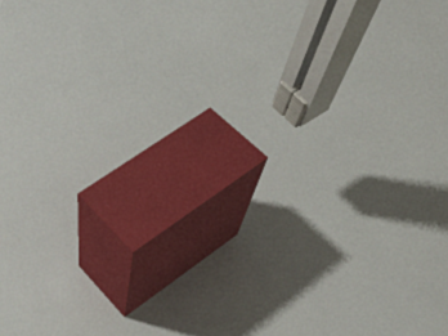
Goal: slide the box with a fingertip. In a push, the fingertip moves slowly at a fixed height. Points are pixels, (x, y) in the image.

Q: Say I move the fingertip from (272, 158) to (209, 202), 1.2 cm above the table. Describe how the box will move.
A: It slides along with almost no turn.

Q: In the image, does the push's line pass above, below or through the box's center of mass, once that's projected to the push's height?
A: Through it

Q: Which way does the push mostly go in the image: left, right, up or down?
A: left
